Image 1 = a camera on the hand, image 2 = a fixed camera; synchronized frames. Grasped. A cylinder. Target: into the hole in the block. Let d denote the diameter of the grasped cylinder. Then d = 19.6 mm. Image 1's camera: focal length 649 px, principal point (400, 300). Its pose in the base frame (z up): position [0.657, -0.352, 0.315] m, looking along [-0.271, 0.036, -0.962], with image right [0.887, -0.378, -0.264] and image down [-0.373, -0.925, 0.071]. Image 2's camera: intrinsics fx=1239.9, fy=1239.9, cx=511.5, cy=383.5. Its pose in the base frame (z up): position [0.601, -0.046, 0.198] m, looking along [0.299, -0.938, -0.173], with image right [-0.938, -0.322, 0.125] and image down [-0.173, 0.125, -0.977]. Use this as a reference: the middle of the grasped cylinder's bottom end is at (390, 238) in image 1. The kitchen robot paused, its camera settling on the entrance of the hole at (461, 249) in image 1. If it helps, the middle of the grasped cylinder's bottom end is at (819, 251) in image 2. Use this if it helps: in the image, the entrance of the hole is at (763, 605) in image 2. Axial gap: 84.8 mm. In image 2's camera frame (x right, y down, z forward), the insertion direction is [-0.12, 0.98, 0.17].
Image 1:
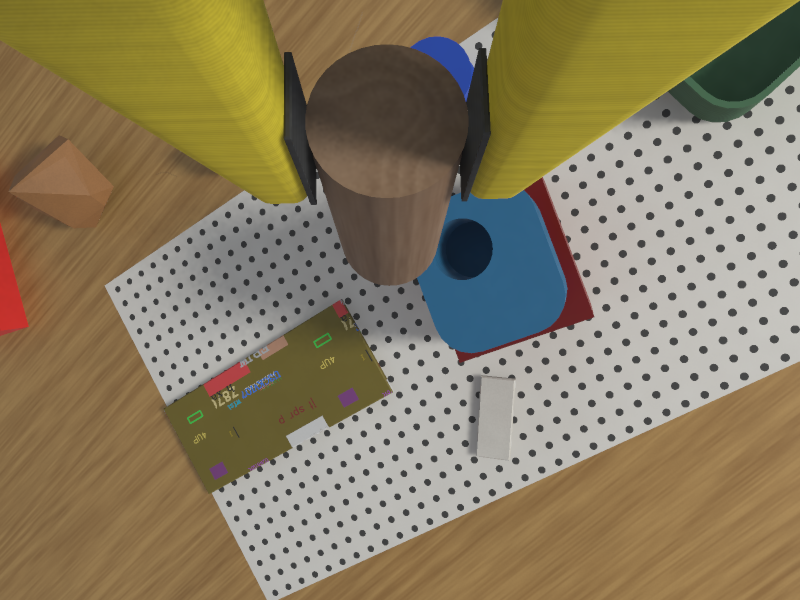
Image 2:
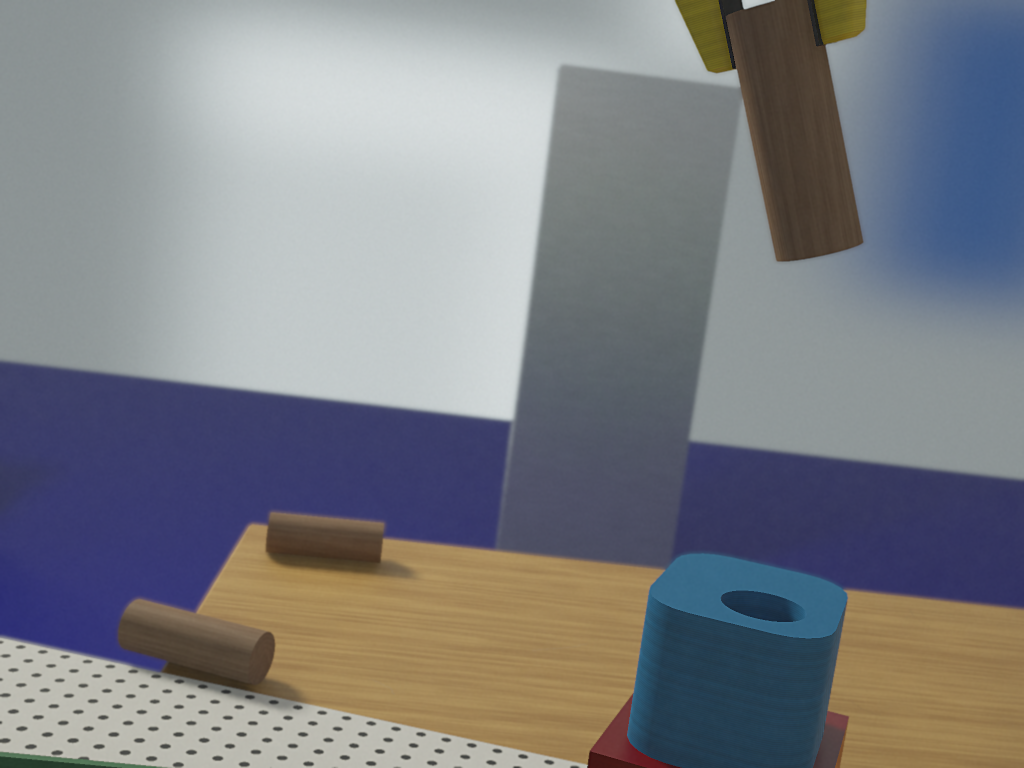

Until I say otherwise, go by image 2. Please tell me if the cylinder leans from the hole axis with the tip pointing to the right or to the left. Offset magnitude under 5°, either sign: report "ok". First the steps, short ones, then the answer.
Tip at (819, 251)
50 mm back along its center line: (775, 28)
If it were straight, that would be at (857, 23)
The difference has a component of 80.5 px to the left
At about 4.67 px/mm, that's 80.5 / 4.67 = 17.2 mm
Its back end leans asin(17.2 / 50) = 20° that way, so its tip points to the right
Answer: Right
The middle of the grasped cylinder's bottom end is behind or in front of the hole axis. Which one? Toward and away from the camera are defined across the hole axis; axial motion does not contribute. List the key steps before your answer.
Tip at (819, 251), hole at (763, 605)
Gap along the axis ≈ 84.8 mm
Pushed straight in, it lands at (759, 607)
Its miss has a component of 2.2 px toward the viewer
Scale that way ≈ 1.33 px/mm
Offset = 2.2 / 1.33 = 1.7 mm
Answer: In front
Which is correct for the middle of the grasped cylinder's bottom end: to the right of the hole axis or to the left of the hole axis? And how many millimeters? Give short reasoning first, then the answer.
Tip at (819, 251), hole at (763, 605)
Gap along the axis ≈ 84.8 mm
Pushed straight in, it lands at (759, 607)
Its miss has a component of 3.5 px to the left
Scale that way ≈ 4.31 px/mm
Offset = 3.5 / 4.31 = 0.8 mm
Answer: Left, 0.8 mm
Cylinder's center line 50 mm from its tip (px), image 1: (387, 137)
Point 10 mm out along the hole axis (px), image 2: (770, 565)
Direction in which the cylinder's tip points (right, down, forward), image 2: [0.24, 0.96, 0.17]
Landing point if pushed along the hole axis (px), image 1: (461, 243)
